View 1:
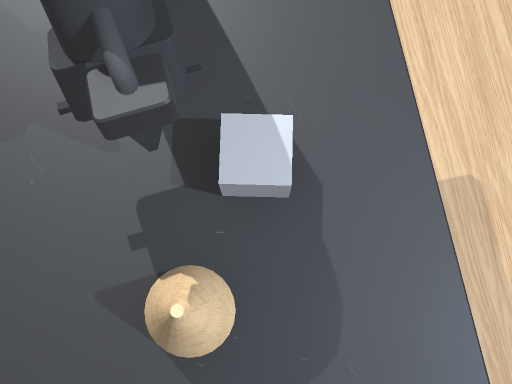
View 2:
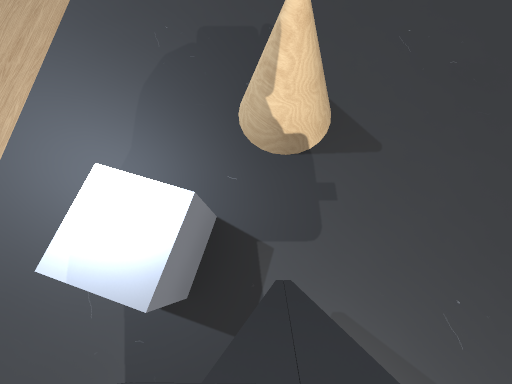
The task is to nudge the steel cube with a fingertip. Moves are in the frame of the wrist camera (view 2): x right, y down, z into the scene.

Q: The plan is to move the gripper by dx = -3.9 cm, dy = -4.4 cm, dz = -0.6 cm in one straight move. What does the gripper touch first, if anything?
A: Nothing

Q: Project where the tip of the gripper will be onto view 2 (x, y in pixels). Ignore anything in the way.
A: (198, 193)
